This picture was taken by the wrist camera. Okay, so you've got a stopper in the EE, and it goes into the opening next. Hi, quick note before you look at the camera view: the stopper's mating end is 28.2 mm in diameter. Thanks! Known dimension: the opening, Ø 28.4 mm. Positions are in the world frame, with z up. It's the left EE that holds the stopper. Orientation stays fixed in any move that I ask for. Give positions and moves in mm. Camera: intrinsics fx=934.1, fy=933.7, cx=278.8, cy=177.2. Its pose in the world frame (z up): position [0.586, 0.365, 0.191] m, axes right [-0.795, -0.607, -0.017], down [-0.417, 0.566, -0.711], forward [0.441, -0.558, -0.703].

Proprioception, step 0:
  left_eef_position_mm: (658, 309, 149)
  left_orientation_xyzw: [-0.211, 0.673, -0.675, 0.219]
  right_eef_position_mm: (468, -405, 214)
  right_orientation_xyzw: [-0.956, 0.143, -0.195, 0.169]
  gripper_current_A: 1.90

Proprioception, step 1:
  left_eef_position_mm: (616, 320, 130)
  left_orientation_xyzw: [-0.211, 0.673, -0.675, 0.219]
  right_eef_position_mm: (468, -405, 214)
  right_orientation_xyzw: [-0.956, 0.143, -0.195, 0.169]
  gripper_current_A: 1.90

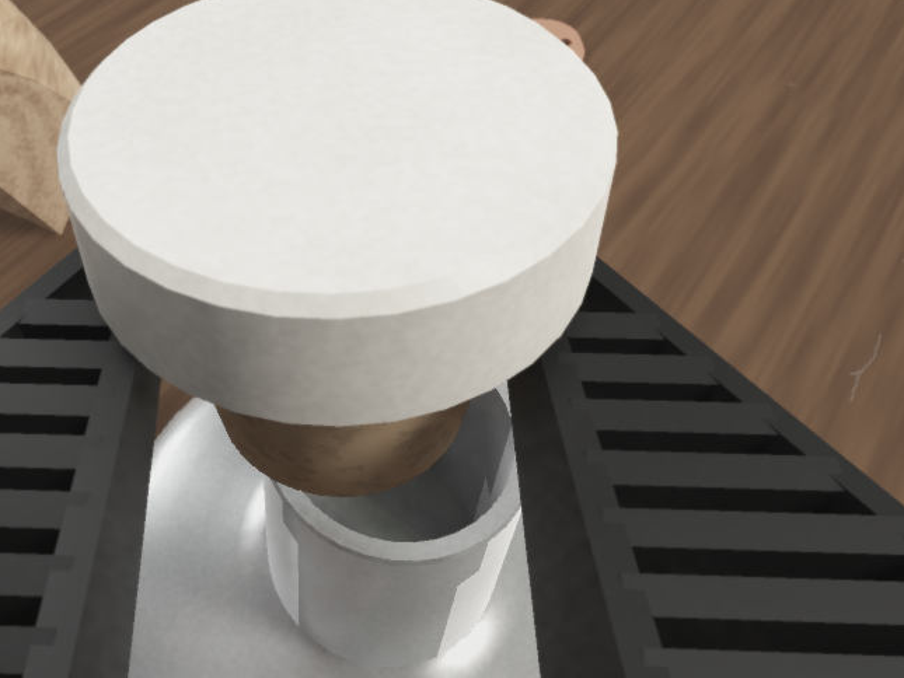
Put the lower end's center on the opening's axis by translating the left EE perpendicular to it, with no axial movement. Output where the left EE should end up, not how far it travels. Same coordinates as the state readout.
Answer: (616, 306, 130)
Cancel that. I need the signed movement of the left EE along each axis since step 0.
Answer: (-42, 11, -19)
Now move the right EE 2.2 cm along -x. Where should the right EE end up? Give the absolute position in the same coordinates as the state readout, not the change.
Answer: (446, -405, 214)
